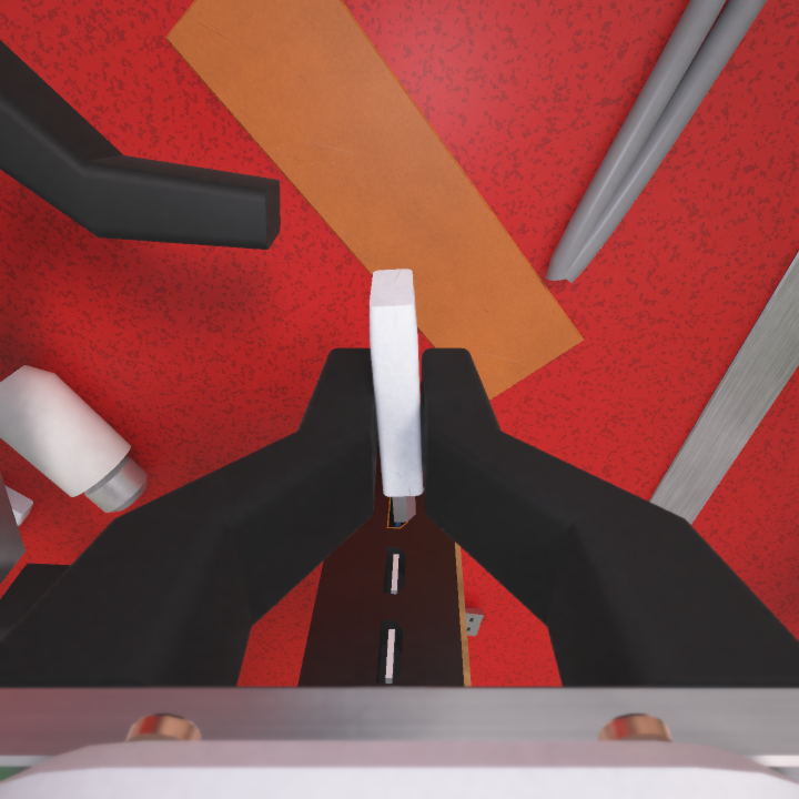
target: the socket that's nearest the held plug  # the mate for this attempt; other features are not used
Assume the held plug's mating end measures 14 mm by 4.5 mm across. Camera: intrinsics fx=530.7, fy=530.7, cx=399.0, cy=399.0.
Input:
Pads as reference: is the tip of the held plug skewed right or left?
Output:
Right
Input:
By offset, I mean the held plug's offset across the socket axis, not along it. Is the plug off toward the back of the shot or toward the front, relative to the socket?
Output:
Toward the front
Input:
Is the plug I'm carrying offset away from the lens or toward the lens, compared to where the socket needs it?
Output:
It's offset toward the lens.
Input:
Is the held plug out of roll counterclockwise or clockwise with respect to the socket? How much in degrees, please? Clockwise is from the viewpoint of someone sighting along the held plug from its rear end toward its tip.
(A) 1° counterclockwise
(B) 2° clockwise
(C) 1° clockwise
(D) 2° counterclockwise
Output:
D
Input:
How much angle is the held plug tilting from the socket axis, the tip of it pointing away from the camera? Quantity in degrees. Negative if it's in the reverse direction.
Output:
1
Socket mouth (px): [395, 569]
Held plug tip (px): [404, 499]
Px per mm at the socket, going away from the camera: 3.2
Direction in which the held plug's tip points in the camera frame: [0.05, 0.84, 0.54]
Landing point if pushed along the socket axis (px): [404, 579]
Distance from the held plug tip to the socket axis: 3.7 mm
